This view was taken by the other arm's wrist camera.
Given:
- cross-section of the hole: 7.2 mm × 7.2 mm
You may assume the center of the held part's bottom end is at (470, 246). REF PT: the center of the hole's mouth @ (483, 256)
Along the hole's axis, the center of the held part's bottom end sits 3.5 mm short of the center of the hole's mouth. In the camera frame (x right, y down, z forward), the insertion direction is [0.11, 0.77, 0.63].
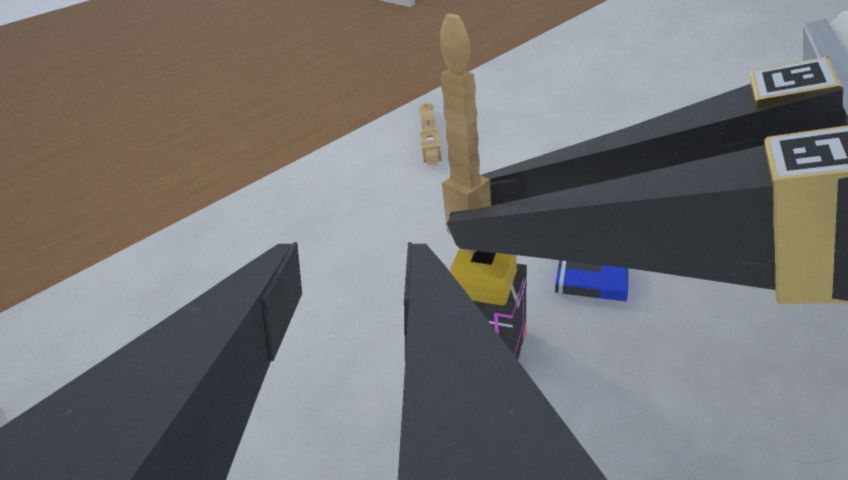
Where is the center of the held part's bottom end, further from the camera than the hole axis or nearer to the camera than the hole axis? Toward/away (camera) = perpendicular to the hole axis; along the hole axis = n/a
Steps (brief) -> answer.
Bottom at (470, 246), hole at (483, 256)
Gap along the axis ≈ 3.5 mm
Pushed straight in, it lands at (471, 254)
Its miss has a component of 3.0 px further from the camera
Scale that way ≈ 1.96 px/mm
Offset = 3.0 / 1.96 = 1.5 mm
=> Further
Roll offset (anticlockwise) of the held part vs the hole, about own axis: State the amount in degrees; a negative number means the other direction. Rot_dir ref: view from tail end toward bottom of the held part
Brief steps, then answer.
Across its bottom, its midline runs from (463, 242) to (478, 250)
Matched to the hole, that would run from (461, 244) to (480, 247)
So it's rolled about 26° clockwise
=> -26
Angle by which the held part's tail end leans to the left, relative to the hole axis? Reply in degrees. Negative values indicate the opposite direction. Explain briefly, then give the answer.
Bottom at (470, 246)
50 mm back along its center line: (459, 108)
If it were straight, that would be at (459, 108)
The difference has a component of 0.0 px to the right
At about 3.64 px/mm, that's 0.0 / 3.64 = 0.0 mm
Its tail end leans asin(0.0 / 50) = 0° that way
=> 0
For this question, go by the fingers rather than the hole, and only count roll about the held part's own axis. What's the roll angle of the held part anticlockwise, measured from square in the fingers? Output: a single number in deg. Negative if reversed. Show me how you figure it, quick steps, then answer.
Across its bottom, its midline runs from (463, 242) to (478, 250)
Square in the fingers, that would run from (461, 244) to (480, 247)
So it's rolled about 26° clockwise
=> -26
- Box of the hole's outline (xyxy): [470, 248, 496, 264]
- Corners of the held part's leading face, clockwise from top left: (456, 247), (469, 237), (484, 245), (471, 255)
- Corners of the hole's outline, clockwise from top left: (476, 248), (496, 250), (491, 264), (470, 261)
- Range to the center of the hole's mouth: 18.5 cm
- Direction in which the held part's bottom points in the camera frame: [0.11, 0.77, 0.63]
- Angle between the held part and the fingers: 75°
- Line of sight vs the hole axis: 49°
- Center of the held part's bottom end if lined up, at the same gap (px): (483, 248)
